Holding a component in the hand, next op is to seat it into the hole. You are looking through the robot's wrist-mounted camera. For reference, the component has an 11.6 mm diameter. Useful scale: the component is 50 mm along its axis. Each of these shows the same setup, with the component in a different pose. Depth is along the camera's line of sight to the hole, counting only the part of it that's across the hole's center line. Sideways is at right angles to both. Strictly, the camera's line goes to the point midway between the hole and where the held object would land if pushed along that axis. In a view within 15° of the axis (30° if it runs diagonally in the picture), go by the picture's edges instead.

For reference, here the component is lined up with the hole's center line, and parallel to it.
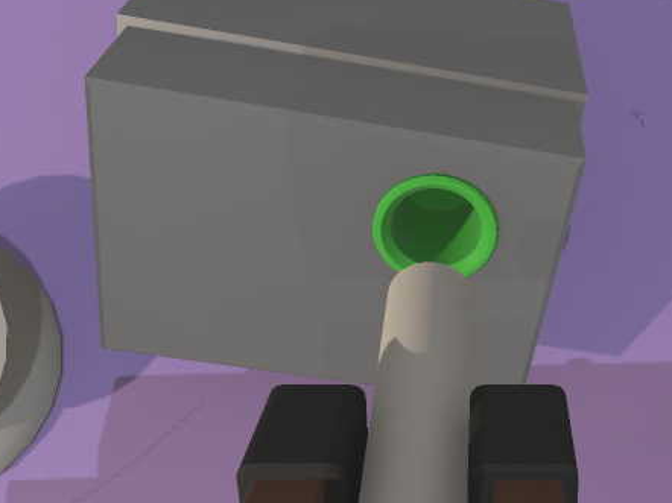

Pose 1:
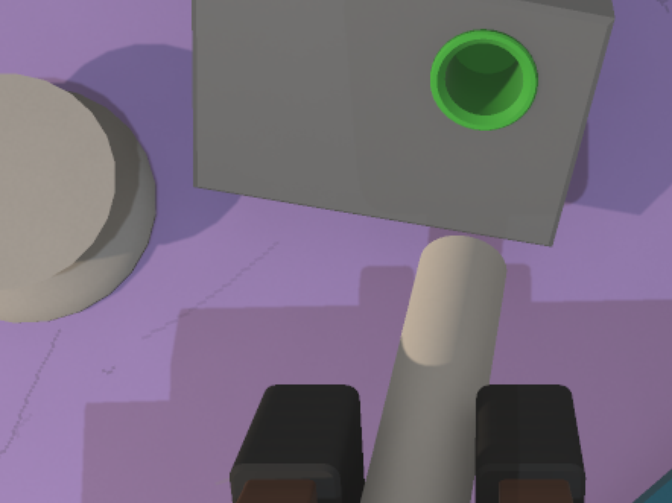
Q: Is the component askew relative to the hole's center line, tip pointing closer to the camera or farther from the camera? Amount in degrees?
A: 9.1° closer

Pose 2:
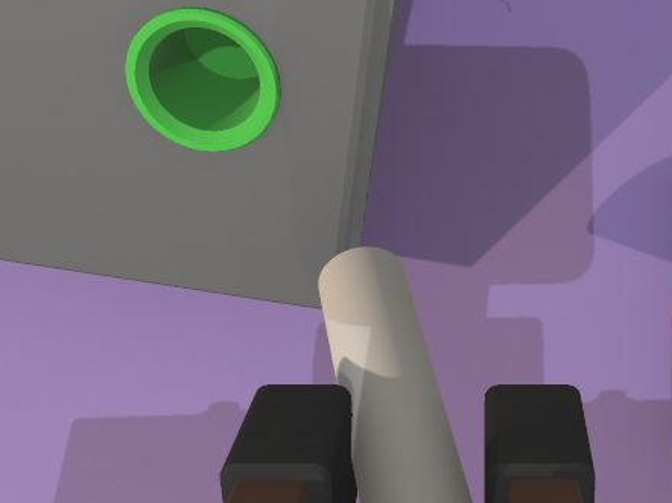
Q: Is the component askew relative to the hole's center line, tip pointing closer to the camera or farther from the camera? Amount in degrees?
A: 1.5° closer
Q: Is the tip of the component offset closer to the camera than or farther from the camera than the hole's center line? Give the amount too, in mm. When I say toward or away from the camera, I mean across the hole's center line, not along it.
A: 15.3 mm farther

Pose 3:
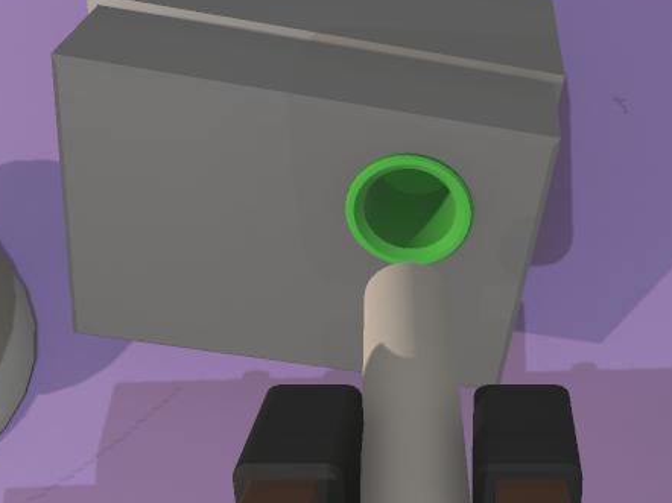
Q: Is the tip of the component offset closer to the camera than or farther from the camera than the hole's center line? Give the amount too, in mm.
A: 3.1 mm farther

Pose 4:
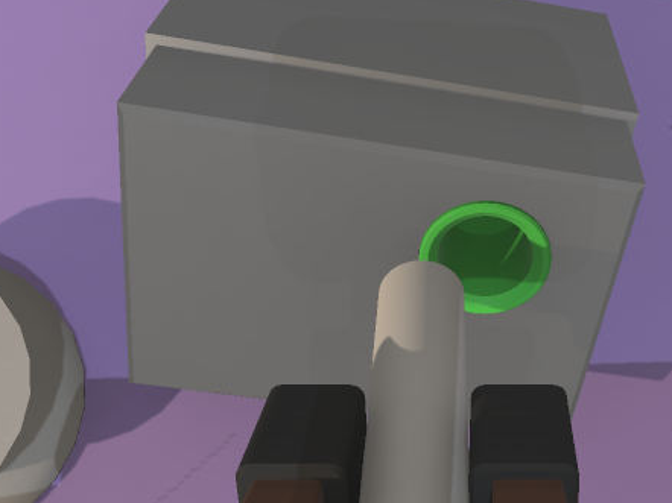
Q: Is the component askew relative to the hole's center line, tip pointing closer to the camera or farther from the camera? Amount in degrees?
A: 0.3° closer
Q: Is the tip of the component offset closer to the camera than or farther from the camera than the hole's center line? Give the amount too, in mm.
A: 0.4 mm farther

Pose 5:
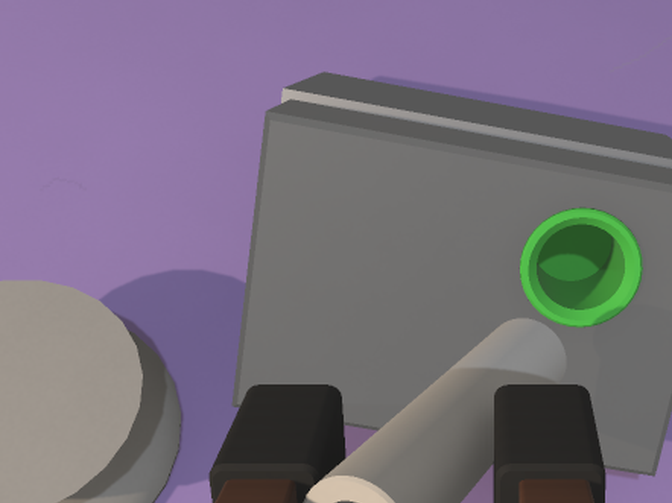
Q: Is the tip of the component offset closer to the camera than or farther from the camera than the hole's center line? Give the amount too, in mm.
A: 5.4 mm farther

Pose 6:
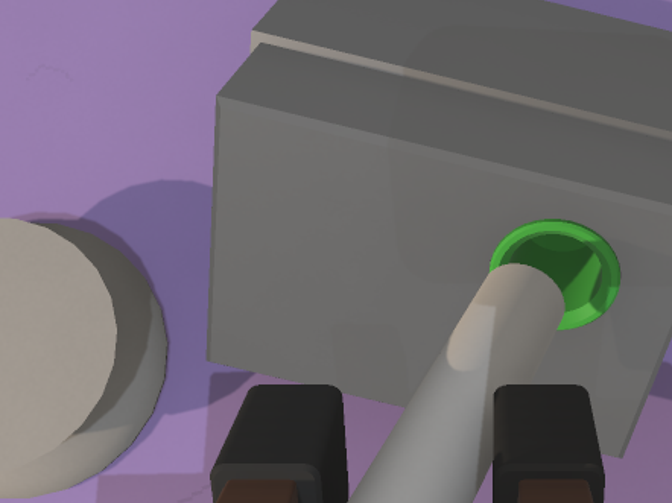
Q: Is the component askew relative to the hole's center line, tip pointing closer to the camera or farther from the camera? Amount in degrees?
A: 2.8° closer
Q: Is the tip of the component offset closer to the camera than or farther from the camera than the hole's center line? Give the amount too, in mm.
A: 3.0 mm closer

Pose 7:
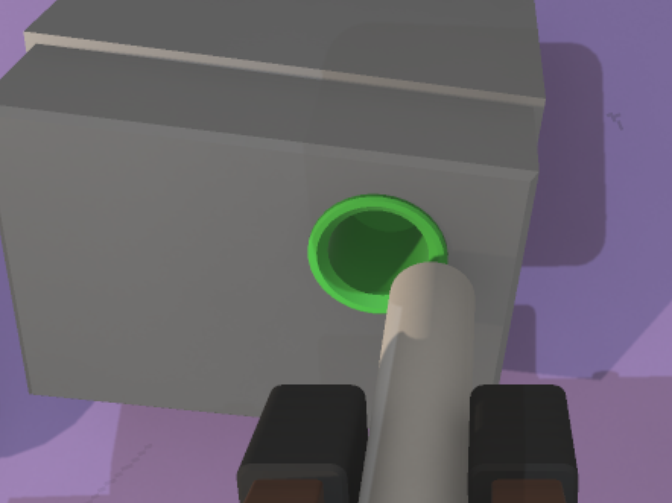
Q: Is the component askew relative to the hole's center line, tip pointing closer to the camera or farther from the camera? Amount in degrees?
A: 0.1° closer
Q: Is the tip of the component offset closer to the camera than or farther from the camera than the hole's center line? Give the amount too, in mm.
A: 3.4 mm farther
